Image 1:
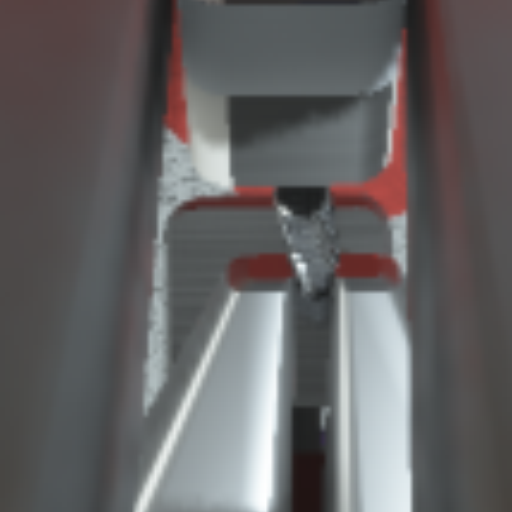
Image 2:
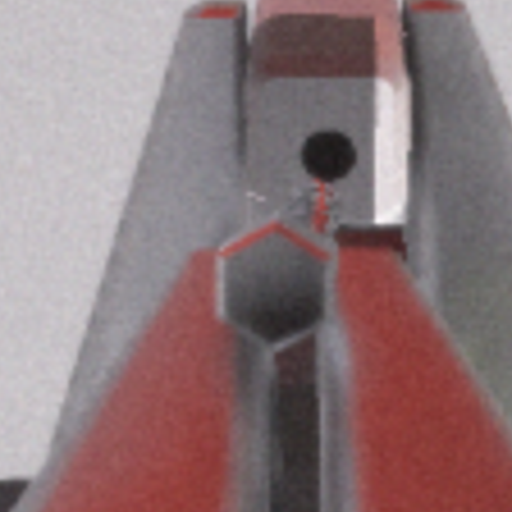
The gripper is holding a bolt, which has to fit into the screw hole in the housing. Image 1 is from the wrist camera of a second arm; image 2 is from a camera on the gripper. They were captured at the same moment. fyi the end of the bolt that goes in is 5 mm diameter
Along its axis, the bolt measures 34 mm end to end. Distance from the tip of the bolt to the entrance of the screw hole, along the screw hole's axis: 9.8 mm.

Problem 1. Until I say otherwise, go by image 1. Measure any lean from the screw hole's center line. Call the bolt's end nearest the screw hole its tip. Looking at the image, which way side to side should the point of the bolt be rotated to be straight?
Right

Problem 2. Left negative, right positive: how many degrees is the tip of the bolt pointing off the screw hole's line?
-3°

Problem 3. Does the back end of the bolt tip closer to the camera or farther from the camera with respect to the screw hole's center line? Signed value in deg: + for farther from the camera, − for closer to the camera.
17

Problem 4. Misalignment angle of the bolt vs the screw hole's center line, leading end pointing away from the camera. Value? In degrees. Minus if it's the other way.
-17
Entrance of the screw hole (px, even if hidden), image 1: (288, 114)
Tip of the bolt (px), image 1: (302, 190)
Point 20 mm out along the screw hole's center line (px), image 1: (288, 250)
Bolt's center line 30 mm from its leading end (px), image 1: (317, 279)
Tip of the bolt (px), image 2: (315, 207)
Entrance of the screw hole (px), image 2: (328, 155)
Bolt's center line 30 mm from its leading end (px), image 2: (280, 276)
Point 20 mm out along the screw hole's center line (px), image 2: (327, 256)
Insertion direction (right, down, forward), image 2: [-0.03, -0.60, 0.80]
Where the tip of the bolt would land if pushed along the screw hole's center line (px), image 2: (316, 161)
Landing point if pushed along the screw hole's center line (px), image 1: (303, 119)
